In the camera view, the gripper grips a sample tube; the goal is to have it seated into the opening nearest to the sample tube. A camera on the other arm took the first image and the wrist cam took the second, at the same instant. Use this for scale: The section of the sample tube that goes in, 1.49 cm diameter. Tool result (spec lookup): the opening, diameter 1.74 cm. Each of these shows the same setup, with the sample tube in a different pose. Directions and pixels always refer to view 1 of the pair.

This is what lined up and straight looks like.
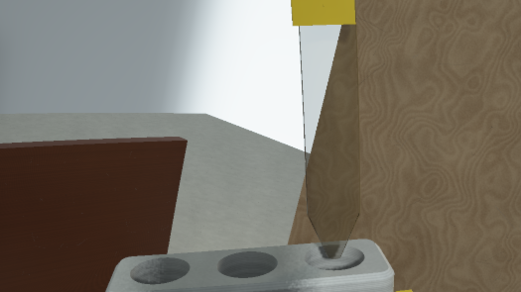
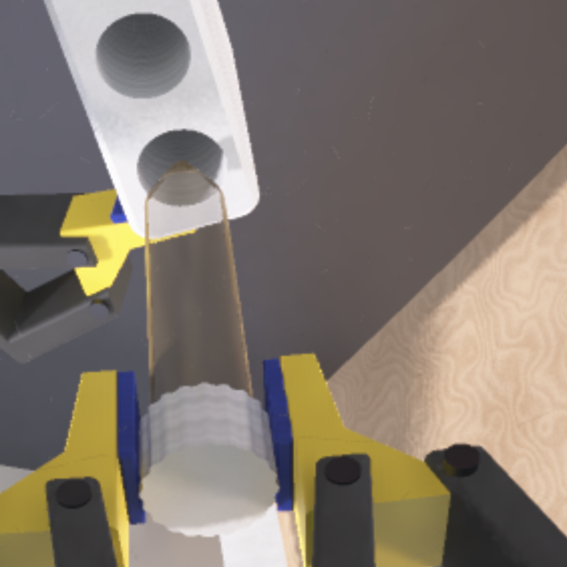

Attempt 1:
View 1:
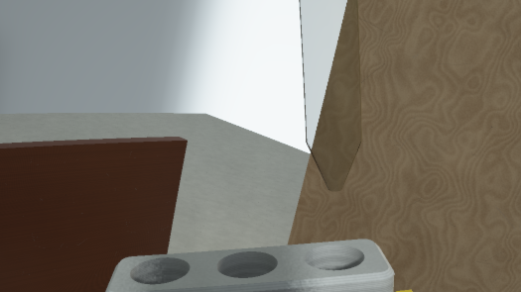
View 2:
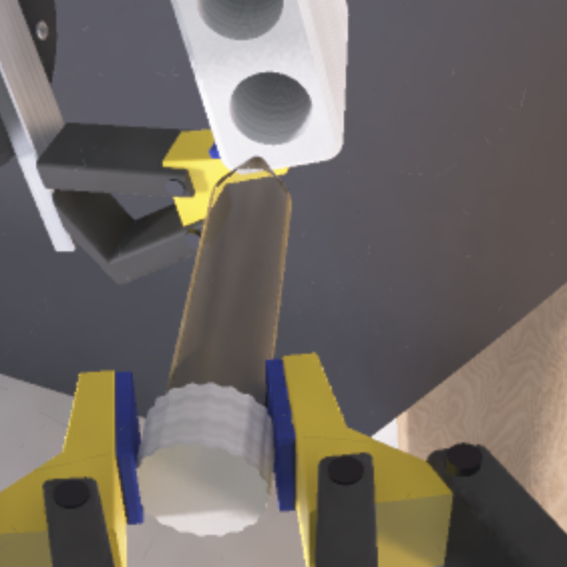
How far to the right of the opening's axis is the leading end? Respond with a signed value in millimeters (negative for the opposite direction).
0.5

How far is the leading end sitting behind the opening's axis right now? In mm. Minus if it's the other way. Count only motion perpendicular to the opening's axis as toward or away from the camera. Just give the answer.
-1.1

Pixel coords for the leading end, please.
[335, 189]

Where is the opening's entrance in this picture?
[334, 257]

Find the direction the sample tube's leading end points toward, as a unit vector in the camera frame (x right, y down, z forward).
[0.06, 0.94, 0.34]

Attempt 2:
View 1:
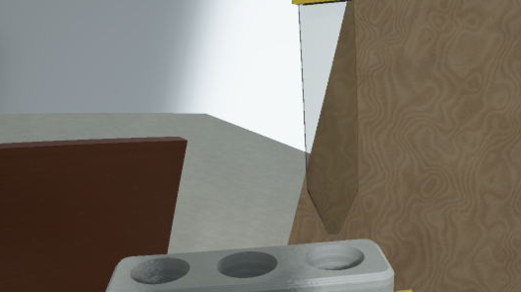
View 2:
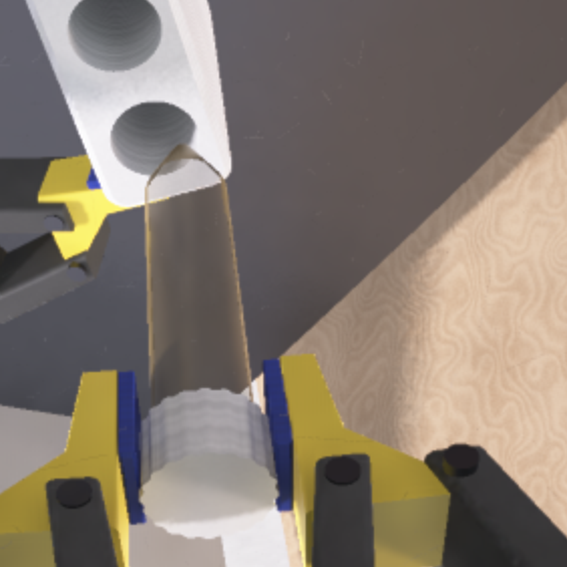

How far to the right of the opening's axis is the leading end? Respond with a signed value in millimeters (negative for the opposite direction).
-0.1

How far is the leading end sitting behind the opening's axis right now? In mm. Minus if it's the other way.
5.3

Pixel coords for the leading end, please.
[333, 231]

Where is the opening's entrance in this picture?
[334, 257]

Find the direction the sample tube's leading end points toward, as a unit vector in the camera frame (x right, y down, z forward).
[0.06, 0.94, 0.34]
